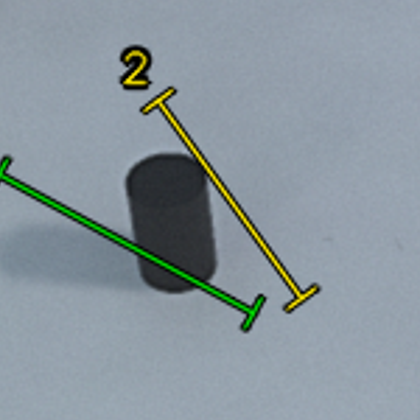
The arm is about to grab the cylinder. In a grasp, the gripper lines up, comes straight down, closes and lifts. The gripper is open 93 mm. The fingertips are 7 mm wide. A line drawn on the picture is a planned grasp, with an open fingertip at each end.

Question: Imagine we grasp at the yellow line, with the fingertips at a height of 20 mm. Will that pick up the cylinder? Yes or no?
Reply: No
